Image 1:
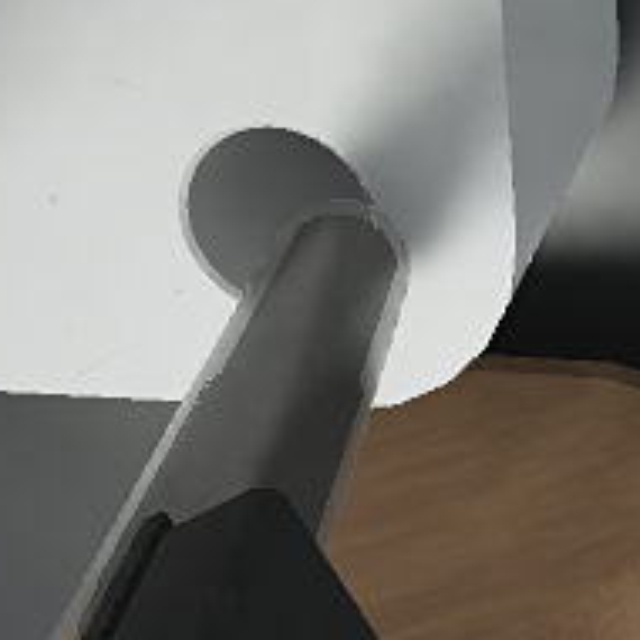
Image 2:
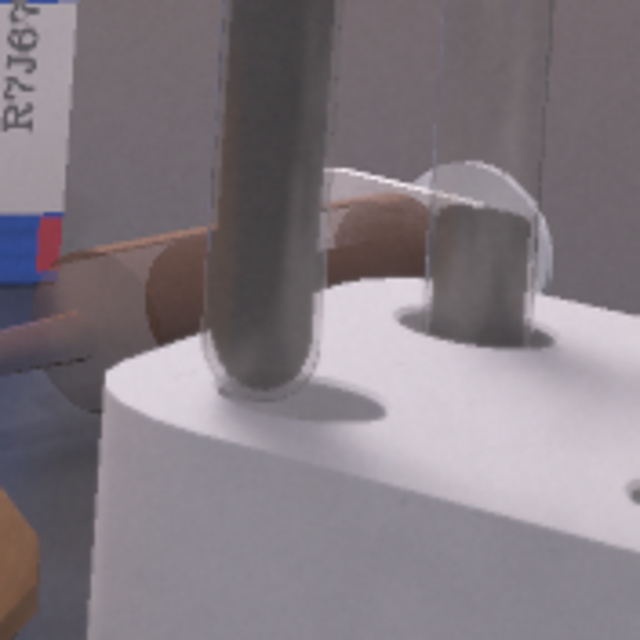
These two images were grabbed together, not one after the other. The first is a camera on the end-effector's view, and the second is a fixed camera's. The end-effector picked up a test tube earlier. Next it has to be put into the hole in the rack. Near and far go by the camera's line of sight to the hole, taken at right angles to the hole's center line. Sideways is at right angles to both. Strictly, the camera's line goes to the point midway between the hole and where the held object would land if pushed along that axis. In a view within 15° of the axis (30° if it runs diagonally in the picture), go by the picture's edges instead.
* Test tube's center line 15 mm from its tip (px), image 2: [270, 193]
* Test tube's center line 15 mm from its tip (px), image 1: [306, 345]
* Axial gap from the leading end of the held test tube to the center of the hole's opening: 1 mm
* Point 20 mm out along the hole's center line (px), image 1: [132, 383]
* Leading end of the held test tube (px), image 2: [257, 395]
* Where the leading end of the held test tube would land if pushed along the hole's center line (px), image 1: [352, 242]
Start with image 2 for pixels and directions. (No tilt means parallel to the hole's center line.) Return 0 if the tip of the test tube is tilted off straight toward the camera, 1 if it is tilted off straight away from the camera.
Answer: 1
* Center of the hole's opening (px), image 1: [277, 220]
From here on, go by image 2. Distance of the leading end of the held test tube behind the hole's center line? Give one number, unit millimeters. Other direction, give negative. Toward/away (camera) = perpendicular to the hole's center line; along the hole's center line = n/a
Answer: -4
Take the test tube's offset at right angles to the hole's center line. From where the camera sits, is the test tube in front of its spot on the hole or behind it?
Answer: in front
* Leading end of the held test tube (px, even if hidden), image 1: [349, 246]
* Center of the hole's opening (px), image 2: [302, 396]
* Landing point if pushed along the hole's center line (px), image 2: [256, 403]
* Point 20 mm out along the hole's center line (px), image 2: [321, 112]
